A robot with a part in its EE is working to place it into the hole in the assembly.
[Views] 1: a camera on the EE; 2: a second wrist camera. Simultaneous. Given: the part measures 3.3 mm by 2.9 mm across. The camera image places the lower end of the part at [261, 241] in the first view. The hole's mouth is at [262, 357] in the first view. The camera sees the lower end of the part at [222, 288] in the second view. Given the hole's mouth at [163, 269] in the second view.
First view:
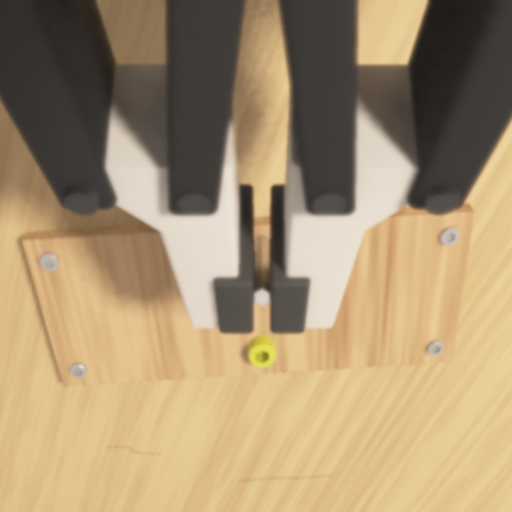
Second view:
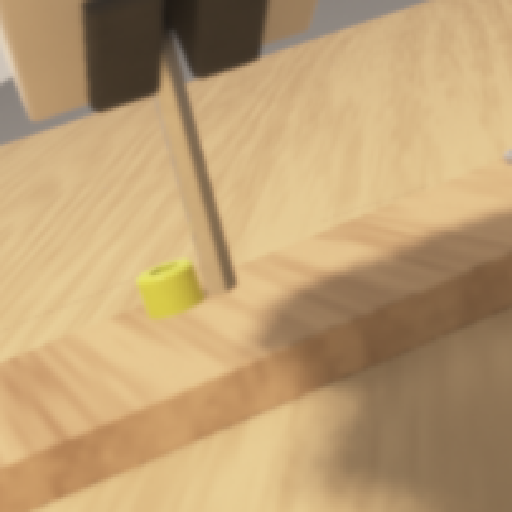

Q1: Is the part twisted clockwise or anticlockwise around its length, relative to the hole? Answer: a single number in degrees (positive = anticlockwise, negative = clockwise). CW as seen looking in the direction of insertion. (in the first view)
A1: -3
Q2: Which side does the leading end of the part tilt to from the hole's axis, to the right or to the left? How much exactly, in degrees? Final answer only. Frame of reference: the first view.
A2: 1 degree right
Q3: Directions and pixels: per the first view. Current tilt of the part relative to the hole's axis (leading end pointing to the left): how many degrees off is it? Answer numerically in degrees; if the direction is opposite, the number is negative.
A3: -1
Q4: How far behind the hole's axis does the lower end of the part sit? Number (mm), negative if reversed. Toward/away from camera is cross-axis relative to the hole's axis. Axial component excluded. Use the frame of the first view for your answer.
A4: -33
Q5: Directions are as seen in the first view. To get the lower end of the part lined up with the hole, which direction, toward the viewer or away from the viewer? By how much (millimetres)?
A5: 33 mm away
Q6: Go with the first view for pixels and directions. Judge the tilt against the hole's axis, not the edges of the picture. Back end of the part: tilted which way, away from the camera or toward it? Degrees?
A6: Toward the camera, 13°
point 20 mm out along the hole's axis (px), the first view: [265, 403]
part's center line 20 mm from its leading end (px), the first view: [261, 262]
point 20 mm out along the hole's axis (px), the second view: [106, 111]
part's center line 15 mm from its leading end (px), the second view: [184, 148]
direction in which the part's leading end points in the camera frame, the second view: [0.26, 0.88, 0.41]
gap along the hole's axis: 3 mm
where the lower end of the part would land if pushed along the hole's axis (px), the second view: [231, 314]
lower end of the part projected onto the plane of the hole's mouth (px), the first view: [261, 236]
